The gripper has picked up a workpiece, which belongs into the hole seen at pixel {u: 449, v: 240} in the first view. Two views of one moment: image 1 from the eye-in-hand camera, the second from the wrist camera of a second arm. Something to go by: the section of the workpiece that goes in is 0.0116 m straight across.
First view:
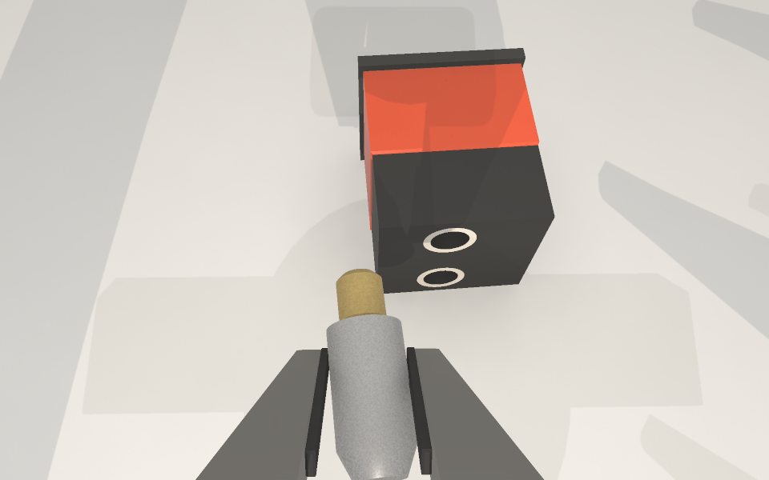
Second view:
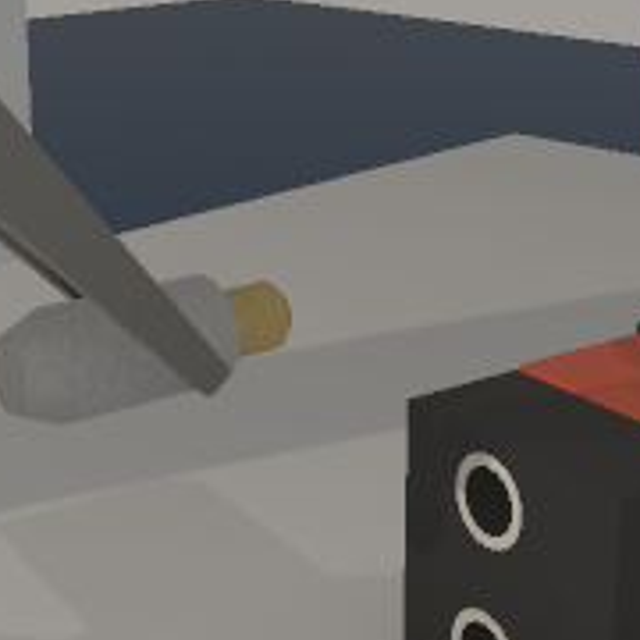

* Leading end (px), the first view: (358, 275)
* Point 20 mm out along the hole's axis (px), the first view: (458, 300)
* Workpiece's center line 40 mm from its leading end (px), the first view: (376, 438)
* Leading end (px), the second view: (277, 313)
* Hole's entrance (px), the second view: (488, 501)
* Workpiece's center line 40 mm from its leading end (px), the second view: (62, 363)
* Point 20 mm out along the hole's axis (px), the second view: (394, 533)
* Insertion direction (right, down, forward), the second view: [0.77, -0.14, 0.63]
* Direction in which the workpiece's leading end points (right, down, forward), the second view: [0.74, -0.15, 0.65]
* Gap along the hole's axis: 22.6 mm
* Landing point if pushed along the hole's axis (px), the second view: (383, 290)
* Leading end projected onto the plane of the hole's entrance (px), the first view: (352, 198)
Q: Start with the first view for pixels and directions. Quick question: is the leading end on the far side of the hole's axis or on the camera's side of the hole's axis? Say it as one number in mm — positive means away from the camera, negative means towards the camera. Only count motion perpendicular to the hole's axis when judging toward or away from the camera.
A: -32.6
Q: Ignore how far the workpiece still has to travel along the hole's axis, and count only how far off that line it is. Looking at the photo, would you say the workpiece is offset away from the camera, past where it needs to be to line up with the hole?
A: No
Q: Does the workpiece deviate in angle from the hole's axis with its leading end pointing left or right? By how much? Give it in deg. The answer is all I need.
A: Left, 2°
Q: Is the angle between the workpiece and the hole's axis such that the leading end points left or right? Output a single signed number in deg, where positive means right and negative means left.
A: -2
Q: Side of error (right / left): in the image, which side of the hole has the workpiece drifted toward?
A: Left
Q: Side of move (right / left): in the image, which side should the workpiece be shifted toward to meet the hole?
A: Right
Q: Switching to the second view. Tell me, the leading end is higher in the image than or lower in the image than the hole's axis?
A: Higher
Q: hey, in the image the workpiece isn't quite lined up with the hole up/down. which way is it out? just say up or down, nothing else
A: up
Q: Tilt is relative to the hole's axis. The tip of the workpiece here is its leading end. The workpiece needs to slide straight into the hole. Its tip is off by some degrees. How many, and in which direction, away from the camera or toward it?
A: 2 degrees, away from the camera.
